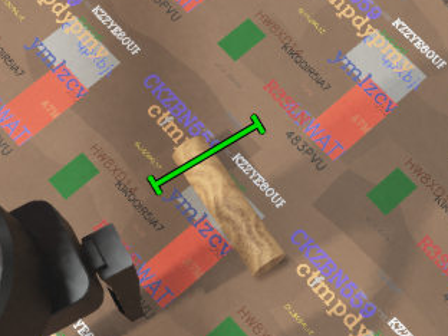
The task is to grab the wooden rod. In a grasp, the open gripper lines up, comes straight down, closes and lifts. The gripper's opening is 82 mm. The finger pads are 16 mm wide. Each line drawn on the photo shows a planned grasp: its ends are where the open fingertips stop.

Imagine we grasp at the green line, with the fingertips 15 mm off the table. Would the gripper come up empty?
No
